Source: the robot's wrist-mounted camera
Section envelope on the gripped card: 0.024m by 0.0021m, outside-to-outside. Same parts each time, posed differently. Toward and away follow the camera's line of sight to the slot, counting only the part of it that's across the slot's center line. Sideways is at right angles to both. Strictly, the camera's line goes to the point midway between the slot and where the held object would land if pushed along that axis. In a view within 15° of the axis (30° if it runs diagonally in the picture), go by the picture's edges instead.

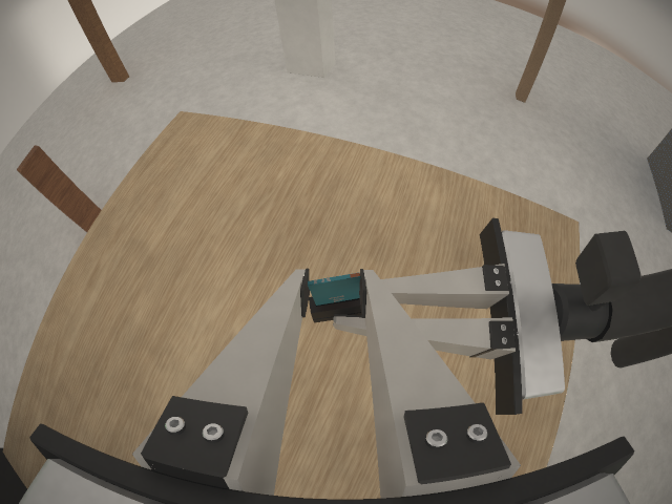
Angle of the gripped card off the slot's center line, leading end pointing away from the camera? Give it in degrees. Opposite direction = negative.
0.2
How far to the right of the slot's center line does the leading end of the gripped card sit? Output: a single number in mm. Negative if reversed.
0.0
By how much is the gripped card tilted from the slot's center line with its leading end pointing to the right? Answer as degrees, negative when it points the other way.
2.7
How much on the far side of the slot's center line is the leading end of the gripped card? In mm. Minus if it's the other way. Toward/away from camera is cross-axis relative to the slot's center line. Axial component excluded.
0.2
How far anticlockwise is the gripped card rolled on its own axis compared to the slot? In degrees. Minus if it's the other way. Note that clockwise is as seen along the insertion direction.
0.2
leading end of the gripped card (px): (337, 300)
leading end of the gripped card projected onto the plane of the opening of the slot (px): (337, 300)
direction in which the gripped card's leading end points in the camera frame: [0.06, 0.44, 0.89]

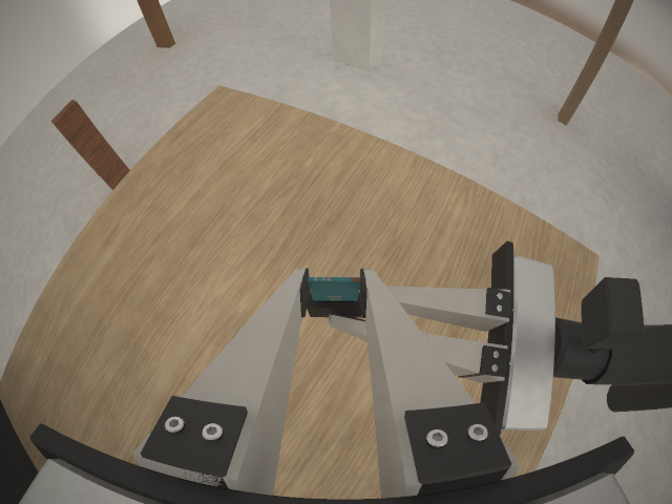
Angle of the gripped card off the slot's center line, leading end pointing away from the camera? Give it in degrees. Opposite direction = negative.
0.0
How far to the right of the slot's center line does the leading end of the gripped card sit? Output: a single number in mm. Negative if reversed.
0.0
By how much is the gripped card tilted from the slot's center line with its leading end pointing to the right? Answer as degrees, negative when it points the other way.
0.0
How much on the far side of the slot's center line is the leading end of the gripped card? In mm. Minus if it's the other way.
0.0
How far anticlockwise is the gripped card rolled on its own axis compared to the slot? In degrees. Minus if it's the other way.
0.0
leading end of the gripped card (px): (335, 299)
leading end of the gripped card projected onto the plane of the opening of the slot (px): (335, 300)
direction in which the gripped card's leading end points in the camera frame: [0.01, 0.42, 0.91]

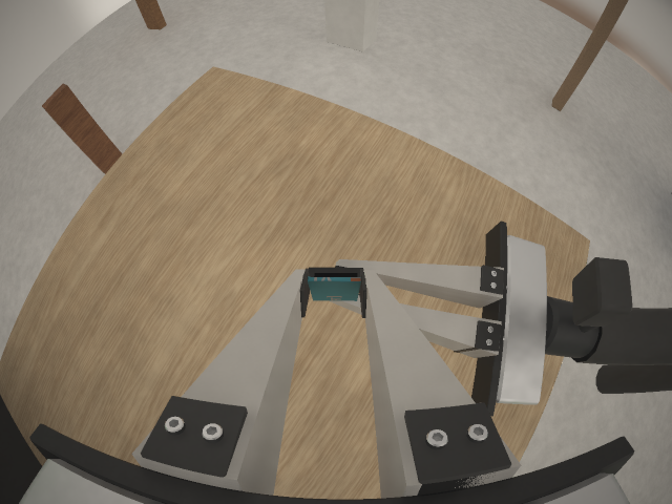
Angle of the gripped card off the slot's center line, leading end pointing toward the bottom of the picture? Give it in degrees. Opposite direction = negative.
3.5
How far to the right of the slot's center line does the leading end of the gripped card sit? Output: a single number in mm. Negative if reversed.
-0.4
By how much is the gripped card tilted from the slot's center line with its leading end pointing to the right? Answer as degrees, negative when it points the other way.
1.6
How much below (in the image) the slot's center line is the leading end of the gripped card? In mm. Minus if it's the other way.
14.6
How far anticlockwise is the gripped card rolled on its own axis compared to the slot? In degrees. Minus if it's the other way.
-0.6
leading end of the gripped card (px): (335, 299)
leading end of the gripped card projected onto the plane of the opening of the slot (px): (335, 300)
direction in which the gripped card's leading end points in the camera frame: [0.01, 0.42, 0.91]

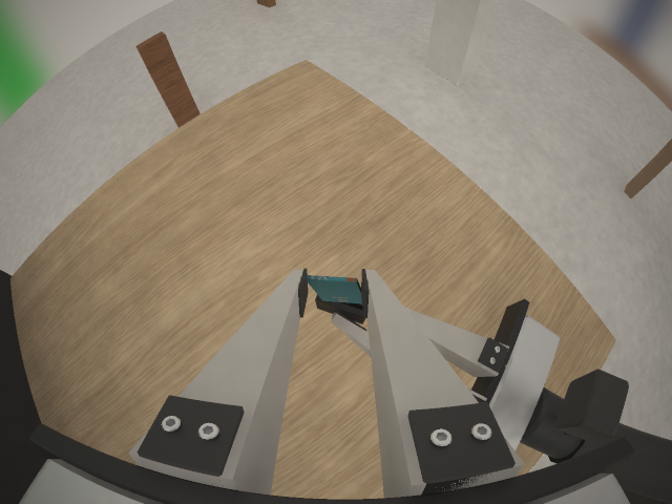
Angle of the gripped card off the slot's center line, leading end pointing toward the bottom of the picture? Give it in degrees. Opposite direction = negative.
4.3
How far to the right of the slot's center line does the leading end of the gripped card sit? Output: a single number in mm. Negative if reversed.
0.3
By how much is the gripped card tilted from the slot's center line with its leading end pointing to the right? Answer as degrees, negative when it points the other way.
13.2
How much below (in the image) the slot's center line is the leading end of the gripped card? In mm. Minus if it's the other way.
2.4
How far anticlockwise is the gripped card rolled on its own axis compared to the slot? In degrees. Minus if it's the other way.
11.6
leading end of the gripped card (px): (344, 300)
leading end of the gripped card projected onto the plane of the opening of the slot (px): (343, 305)
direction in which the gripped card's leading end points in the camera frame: [0.22, 0.45, 0.86]

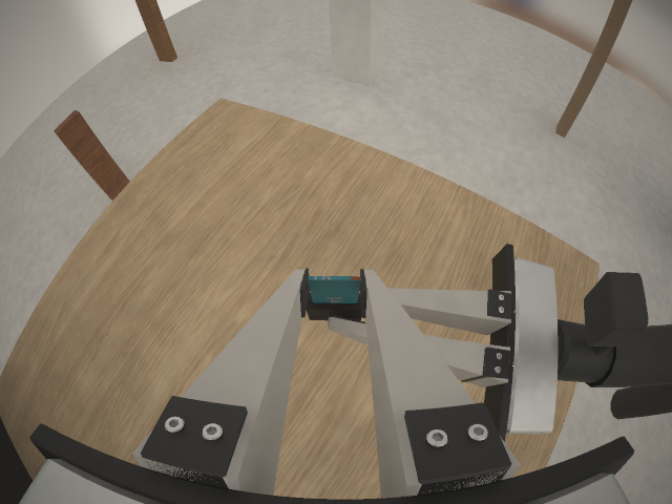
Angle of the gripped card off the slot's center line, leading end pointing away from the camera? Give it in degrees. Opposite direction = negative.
-0.2
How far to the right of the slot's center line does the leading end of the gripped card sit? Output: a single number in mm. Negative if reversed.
0.1
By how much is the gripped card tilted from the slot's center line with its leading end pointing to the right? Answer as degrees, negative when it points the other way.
-0.1
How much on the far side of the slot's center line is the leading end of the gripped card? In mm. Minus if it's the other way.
-0.1
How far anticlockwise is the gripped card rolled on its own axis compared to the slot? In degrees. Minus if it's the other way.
0.0
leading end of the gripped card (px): (335, 301)
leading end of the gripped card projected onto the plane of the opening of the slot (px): (335, 301)
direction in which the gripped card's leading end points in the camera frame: [0.01, 0.47, 0.88]

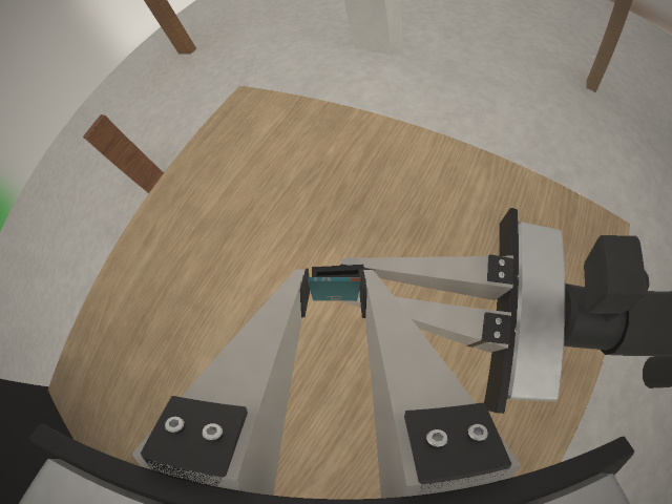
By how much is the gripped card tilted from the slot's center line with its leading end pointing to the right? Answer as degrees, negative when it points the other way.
-9.1
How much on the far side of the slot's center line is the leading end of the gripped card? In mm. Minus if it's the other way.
-16.1
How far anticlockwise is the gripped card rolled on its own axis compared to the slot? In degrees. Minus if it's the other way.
0.0
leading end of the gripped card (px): (335, 299)
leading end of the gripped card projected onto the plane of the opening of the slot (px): (338, 303)
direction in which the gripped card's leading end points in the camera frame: [0.01, 0.42, 0.91]

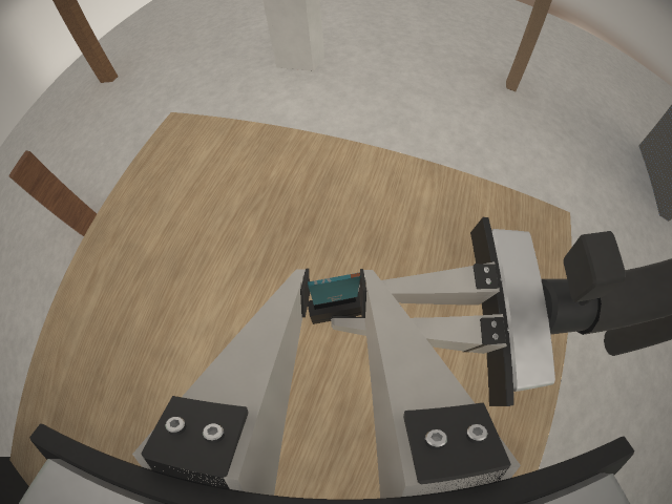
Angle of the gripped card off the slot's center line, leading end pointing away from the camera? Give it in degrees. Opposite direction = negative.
0.0
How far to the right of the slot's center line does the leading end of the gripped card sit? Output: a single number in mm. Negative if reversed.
0.2
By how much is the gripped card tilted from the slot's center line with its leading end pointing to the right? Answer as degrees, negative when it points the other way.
0.1
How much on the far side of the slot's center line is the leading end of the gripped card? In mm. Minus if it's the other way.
0.0
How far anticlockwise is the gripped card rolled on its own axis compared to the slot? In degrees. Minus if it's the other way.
0.0
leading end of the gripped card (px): (335, 299)
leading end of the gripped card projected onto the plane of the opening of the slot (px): (335, 303)
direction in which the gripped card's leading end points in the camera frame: [0.01, 0.42, 0.91]

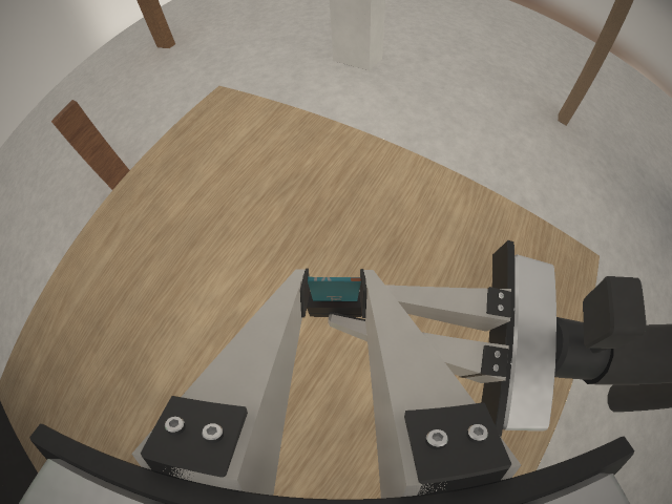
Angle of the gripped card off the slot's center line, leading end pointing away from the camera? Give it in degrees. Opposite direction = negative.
0.0
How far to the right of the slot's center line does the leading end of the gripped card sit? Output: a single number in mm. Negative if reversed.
0.0
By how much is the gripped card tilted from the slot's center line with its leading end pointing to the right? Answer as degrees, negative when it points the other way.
0.0
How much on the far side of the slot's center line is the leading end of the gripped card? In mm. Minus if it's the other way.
0.1
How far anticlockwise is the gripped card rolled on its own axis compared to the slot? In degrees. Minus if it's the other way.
0.0
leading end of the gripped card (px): (335, 299)
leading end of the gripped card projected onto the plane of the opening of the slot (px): (335, 299)
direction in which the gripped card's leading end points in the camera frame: [0.01, 0.42, 0.91]
